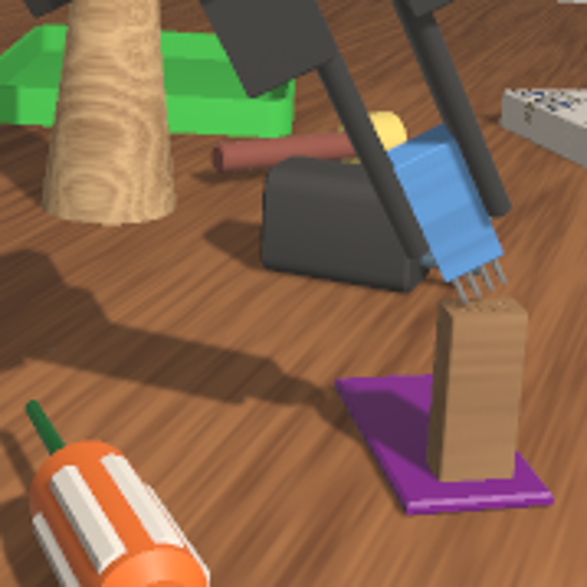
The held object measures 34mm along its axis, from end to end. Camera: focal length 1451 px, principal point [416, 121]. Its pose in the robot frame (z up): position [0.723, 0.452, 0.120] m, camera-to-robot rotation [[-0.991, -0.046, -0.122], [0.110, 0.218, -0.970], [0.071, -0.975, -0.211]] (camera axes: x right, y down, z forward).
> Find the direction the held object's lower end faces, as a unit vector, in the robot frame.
[-0.43, -0.33, -0.84]
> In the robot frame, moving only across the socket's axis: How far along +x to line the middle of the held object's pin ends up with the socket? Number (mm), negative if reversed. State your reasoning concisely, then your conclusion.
Move right ≈ 0.4 mm, along [-0.98, 0.18, 0.00]
Move farther from the camera ≈ 0.9 mm, along [-0.18, -0.98, 0.00]
x: 0.4 × -0.98 + 0.9 × -0.18 = -0.6 mm
Answer: -0.6
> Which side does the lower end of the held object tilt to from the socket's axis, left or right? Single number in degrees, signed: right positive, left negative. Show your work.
Lower end at [482, 287]
30 mm back along its center line: [426, 161]
If it were straight, that would be at [496, 122]
The difference has a component of 64.8 px left
At about 5.89 px/mm, that's 64.8 / 5.89 = 11.0 mm
Its top leans asin(11.0 / 30) = 22° that way, so its lower end points right
Answer: 22
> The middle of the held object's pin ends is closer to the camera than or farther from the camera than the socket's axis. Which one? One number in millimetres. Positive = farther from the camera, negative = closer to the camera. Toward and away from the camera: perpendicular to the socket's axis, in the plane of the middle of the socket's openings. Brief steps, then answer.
Lower end at [482, 287], socket at [483, 306]
Gap along the axis ≈ 3.9 mm
Pushed straight in, it lands at [480, 308]
Its miss has a component of 1.6 px closer to the camera
Scale that way ≈ 1.86 px/mm
Offset = 1.6 / 1.86 = 0.9 mm
Answer: -0.9
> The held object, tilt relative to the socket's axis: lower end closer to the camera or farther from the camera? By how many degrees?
farther, 26°
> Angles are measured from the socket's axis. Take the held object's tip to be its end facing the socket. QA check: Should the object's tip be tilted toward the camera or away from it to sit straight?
The tip should be tilted 26° toward the camera.
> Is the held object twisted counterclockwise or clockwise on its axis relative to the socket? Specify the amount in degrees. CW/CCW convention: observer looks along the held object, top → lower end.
Can't tell exactly from this view: probably between 19° clockwise and 13° counterclockwise. A closer look or another angle would help.
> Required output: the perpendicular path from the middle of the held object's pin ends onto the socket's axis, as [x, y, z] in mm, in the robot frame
[-0.6, -0.8, 0.0]
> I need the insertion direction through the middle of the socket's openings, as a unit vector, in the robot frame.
[0.00, 0.00, -1.00]
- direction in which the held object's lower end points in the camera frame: [0.33, 0.76, 0.55]
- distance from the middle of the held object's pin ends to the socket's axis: 1.0 mm
